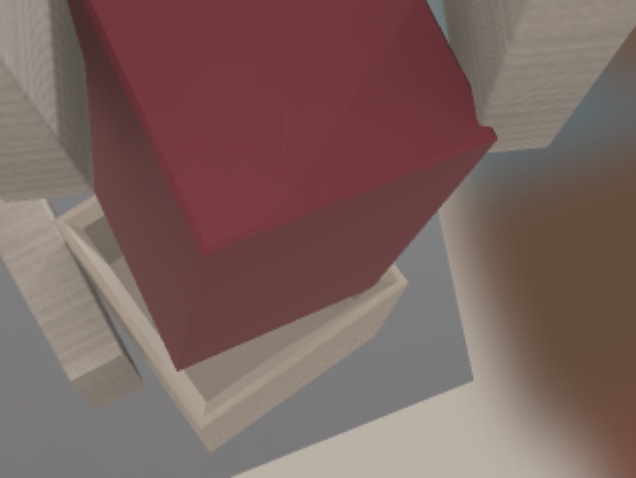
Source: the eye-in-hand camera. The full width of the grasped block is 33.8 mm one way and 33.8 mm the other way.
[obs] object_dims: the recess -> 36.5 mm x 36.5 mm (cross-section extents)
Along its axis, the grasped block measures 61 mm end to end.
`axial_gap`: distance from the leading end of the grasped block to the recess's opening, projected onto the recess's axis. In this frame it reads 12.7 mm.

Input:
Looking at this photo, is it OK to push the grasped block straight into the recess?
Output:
Not yet. Swing the grasped block's rear end 6 deg left, pivoting on its tip. Turn it 10 deg counterclockwise, as seen from its rear end. Then guide it straight in.

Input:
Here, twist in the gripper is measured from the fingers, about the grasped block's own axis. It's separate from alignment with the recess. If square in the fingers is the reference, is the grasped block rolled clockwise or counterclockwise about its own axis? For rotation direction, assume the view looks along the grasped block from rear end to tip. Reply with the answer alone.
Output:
Counterclockwise
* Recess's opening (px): (234, 252)
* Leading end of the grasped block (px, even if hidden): (232, 233)
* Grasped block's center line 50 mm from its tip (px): (273, 95)
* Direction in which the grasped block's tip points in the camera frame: [-0.26, 0.26, 0.93]
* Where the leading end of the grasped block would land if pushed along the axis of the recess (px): (233, 255)
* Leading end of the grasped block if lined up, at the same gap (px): (233, 230)
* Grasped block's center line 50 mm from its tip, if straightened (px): (227, 103)
